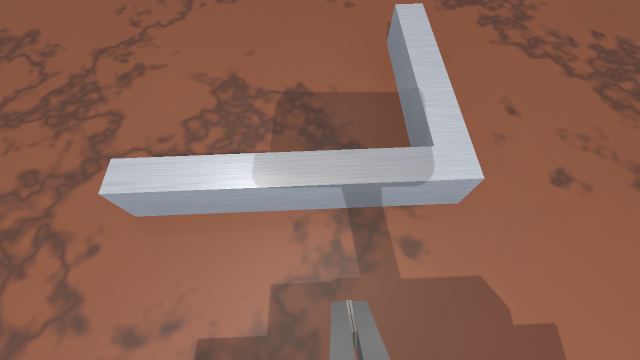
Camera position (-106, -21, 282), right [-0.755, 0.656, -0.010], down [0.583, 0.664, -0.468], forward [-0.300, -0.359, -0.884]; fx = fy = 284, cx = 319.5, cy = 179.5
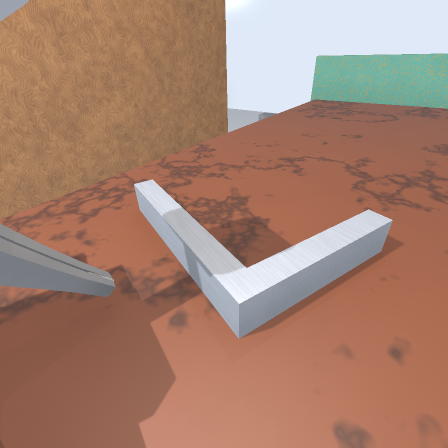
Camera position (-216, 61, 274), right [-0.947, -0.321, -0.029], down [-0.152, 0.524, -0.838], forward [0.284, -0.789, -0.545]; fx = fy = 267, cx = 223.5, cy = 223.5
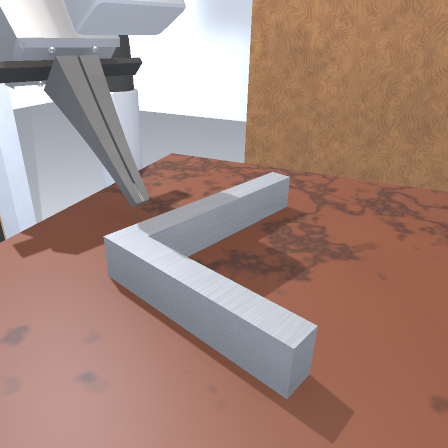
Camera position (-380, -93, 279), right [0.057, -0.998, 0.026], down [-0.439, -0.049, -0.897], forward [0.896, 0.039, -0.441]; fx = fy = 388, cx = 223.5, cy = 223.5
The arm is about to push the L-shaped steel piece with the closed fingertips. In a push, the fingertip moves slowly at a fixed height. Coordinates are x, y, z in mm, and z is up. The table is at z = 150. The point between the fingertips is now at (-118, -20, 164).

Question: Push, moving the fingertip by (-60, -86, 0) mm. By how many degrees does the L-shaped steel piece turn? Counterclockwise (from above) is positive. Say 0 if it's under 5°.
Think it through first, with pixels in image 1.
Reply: The push goes from (348, 308) to (320, 101).
In image 1, it goes mostly up.
The center of mass is at (351, 137).
The push's line passes left of the center of mass.
Pushing up, left of the center of mass, turns it clockwise.
Answer: -17

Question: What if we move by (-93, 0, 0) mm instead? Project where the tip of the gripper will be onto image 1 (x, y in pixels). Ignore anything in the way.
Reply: (489, 168)

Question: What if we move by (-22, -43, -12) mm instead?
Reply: (319, 206)

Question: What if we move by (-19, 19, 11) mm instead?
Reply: (430, 313)
